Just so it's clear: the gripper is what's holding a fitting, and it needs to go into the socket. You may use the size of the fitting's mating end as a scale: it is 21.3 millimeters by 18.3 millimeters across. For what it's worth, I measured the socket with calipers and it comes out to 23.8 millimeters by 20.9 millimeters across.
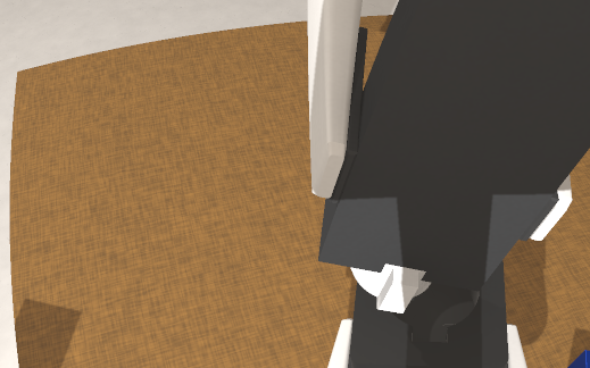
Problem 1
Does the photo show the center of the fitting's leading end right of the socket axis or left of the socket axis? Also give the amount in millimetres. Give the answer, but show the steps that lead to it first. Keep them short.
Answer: Tip at x=387, y=268, socket at x=430, y=287
Gap along the axis ≈ 7.4 mm
Pushed straight in, it lands at x=388, y=288
Its miss has a component of 42.4 px left
Scale that way ≈ 4.67 px/mm
Offset = 42.4 / 4.67 = 9.1 mm
Final answer: 9.1 mm left
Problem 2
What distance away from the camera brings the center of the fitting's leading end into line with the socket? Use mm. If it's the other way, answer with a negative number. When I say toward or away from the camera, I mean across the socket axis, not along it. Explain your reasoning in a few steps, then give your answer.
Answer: Tip at x=387, y=268, socket at x=430, y=287
Gap along the axis ≈ 7.4 mm
Pushed straight in, it lands at x=388, y=288
Its miss has a component of 1.2 px towards the camera
Scale that way ≈ 3.84 px/mm
Offset = 1.2 / 3.84 = 0.3 mm
Final answer: 0.3
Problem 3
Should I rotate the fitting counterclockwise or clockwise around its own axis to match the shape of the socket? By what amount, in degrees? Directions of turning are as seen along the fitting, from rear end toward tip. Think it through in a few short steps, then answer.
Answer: Across its tip, its midline runs from x=351, y=261 to x=422, y=274
Matched to the socket, that would run from x=351, y=259 to x=422, y=276
So it's rolled about 3° counterclockwise
Final answer: 3 deg clockwise
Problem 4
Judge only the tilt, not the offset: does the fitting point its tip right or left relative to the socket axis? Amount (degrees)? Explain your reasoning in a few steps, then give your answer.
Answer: Tip at x=387, y=268
50 mm back along its center line: x=490, y=79
If it were straight, that would be at x=382, y=58
The difference has a component of 109.7 px right
At about 6.98 px/mm, that's 109.7 / 6.98 = 15.7 mm
Its rear end leans asin(15.7 / 50) = 18° that way, so its tip points left
Final answer: 18 deg left
